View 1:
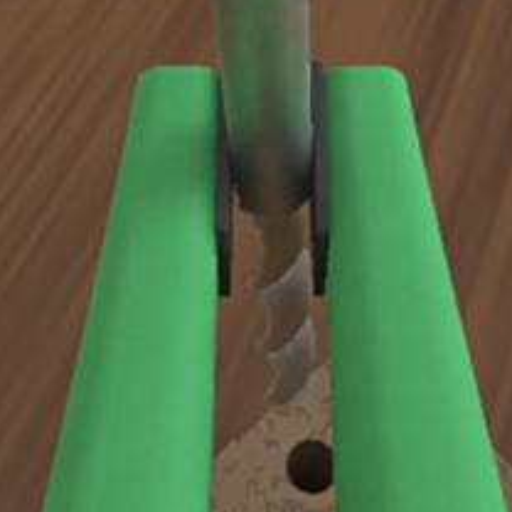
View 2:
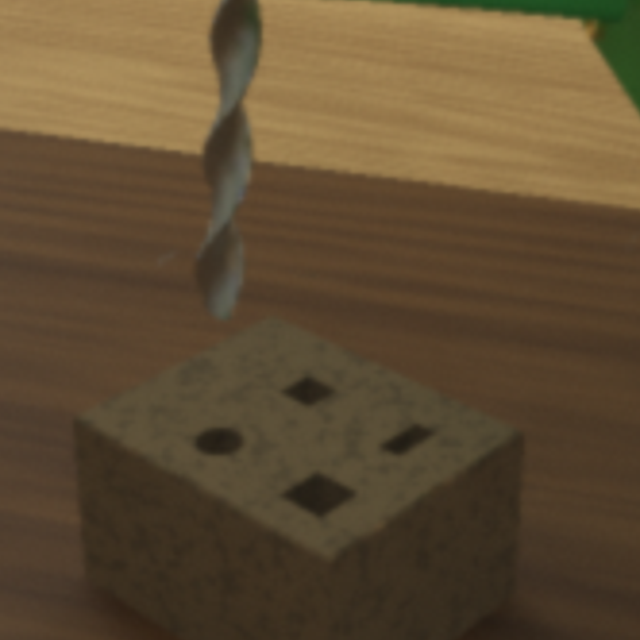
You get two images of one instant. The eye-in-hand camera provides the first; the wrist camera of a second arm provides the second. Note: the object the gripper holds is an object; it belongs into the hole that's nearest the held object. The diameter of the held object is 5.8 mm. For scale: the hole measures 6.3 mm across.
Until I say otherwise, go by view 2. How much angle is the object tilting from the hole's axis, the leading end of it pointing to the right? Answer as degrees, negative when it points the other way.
-5
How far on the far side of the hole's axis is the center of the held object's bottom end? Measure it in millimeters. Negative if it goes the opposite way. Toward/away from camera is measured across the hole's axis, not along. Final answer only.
-3.1
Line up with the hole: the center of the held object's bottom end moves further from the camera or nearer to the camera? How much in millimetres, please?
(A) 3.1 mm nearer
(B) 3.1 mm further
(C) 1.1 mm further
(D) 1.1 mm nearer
B
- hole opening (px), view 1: (312, 466)
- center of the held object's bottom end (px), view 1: (288, 391)
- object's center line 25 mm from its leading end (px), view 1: (281, 293)
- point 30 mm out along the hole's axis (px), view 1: (321, 349)
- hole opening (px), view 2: (219, 441)
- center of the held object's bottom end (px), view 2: (216, 307)
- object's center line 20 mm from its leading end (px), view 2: (227, 153)
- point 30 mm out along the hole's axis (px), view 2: (212, 222)
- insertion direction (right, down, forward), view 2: [0.00, 0.89, 0.46]
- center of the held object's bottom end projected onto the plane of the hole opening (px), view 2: (221, 455)
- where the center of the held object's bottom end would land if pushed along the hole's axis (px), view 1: (285, 466)
